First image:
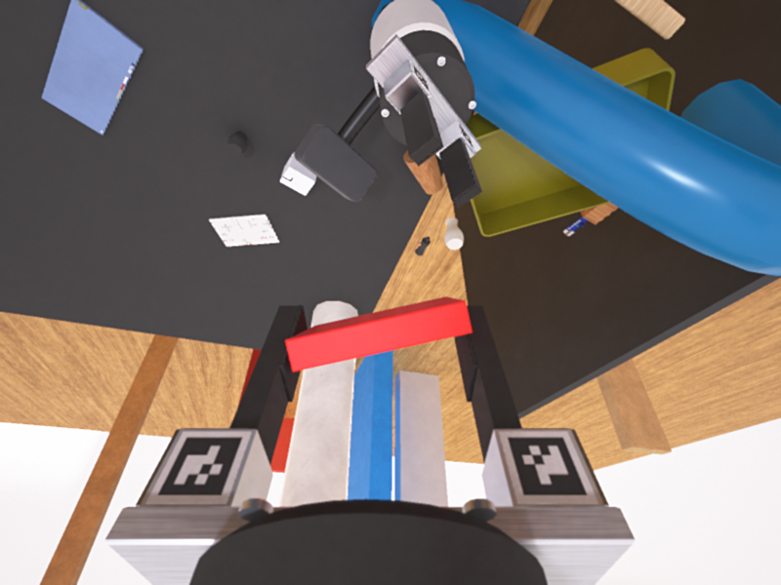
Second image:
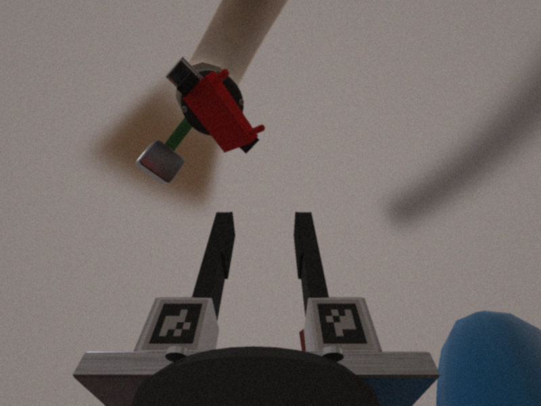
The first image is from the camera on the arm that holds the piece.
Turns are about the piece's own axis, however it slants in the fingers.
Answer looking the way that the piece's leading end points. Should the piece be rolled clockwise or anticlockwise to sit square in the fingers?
clockwise
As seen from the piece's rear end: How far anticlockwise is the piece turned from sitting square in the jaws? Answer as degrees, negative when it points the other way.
12
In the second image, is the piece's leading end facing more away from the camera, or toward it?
toward
